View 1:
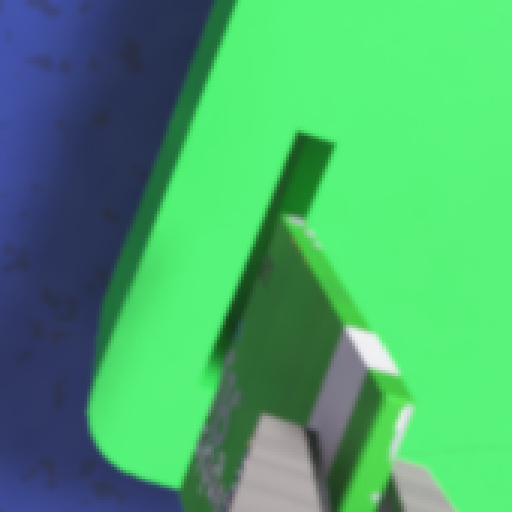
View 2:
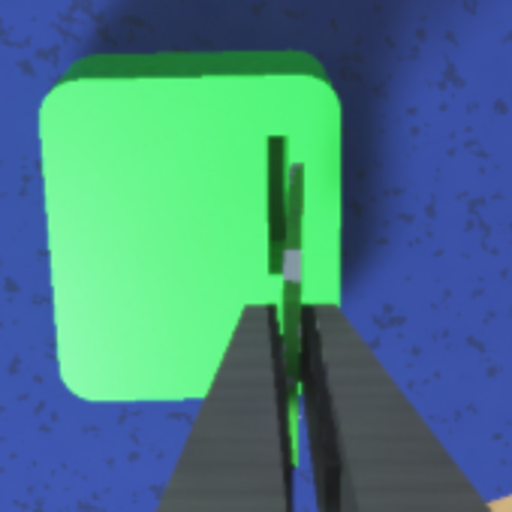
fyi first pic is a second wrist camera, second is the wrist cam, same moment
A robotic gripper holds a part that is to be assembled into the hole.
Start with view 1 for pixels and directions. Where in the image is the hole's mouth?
[266, 266]

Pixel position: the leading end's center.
[240, 354]

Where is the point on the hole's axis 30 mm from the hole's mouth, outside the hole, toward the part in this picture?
[285, 459]

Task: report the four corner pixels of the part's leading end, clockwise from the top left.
[280, 212], [304, 219], [202, 494], [177, 488]

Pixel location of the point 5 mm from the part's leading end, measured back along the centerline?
[251, 382]

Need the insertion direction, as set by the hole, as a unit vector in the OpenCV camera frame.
[-0.02, -0.23, 0.97]

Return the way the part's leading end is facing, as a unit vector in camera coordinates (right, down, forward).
[-0.16, -0.15, 0.98]

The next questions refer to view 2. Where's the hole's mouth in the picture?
[278, 207]

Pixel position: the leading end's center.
[296, 231]

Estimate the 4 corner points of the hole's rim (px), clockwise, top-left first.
[266, 135], [288, 135], [289, 275], [268, 275]

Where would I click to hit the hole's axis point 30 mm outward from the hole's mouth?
[291, 304]

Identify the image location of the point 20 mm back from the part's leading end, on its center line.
[292, 318]

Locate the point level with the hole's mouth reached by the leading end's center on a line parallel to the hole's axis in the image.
[289, 195]

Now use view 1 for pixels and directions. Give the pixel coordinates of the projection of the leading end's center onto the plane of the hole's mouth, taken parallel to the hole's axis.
[236, 279]

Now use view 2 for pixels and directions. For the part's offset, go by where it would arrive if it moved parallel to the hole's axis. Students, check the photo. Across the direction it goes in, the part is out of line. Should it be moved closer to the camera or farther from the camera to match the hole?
Farther

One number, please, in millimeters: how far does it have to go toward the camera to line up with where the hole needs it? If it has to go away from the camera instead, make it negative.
-1.8 mm

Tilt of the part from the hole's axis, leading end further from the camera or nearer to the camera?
Nearer

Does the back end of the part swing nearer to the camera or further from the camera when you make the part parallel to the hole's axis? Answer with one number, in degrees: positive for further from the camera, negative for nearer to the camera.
-6

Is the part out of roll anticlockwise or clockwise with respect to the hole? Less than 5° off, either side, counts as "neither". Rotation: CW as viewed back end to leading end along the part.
neither

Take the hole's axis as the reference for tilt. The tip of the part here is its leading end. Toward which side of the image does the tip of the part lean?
Right

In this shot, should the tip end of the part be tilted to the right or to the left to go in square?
It should be tilted to the left.

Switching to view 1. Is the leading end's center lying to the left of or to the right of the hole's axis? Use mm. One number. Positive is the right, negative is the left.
-2.7

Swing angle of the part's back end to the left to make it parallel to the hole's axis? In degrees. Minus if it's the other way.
8

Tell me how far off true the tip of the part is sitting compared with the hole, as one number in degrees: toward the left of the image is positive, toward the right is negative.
8°
